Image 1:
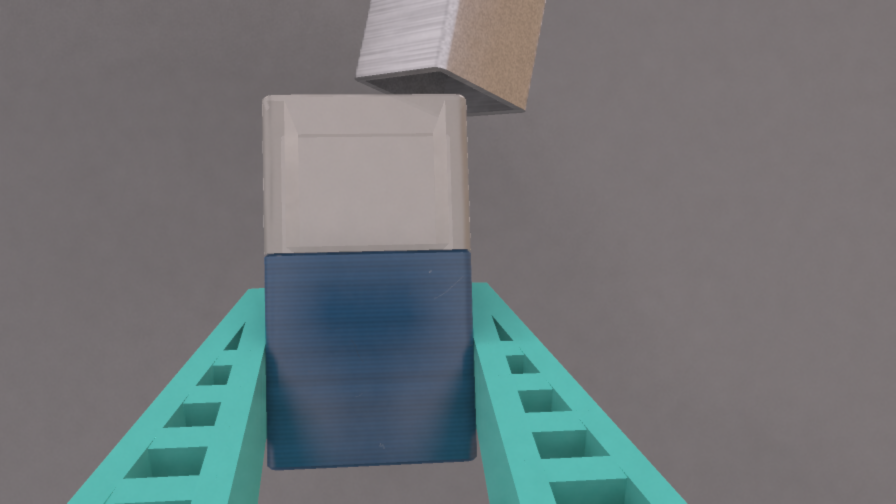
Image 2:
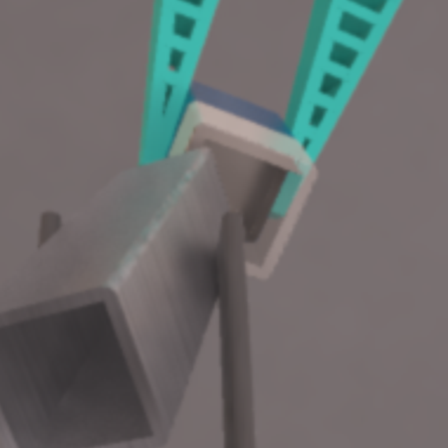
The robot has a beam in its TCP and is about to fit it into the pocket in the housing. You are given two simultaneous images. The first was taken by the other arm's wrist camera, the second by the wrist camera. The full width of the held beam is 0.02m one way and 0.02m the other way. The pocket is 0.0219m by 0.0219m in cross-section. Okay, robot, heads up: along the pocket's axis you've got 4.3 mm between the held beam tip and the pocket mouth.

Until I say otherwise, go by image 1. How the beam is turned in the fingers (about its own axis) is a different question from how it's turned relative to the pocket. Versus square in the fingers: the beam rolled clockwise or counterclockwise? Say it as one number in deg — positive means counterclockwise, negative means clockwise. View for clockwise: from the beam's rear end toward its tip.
19
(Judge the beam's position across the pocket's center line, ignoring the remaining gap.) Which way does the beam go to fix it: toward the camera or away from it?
Toward the camera, 3.8 mm.
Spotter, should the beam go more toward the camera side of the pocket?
Yes
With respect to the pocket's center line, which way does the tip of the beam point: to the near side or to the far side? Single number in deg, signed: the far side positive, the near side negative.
-1
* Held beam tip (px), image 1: (439, 95)
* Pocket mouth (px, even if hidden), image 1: (365, 117)
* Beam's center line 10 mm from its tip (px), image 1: (451, 33)
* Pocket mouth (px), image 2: (234, 204)
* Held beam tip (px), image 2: (177, 206)
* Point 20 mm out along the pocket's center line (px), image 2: (246, 240)
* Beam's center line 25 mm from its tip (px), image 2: (153, 243)
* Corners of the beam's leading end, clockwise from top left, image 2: (115, 173), (209, 145), (240, 240), (147, 264)
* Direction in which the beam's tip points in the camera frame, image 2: [0.21, -0.34, 0.92]
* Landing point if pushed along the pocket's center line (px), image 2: (176, 199)
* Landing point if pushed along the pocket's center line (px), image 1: (440, 122)
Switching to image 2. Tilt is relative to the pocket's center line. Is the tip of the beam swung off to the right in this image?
Yes.
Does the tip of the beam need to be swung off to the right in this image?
No.
